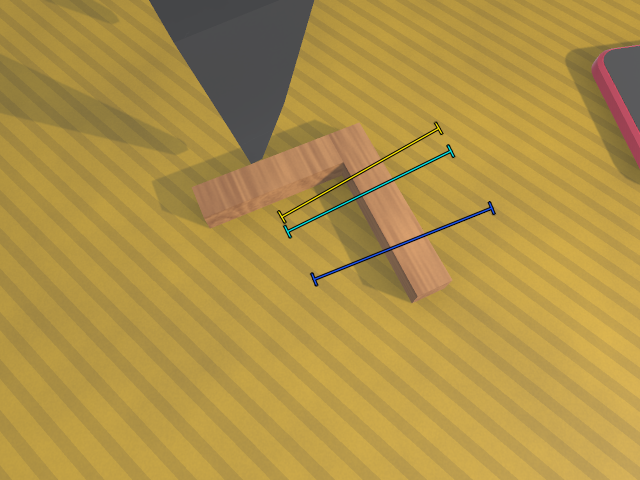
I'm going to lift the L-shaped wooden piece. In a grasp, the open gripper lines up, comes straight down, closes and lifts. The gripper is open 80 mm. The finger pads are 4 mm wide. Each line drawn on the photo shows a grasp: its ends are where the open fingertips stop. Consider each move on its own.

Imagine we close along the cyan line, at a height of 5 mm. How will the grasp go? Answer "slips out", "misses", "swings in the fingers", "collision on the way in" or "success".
success

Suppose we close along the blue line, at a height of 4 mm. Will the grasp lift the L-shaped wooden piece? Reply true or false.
true
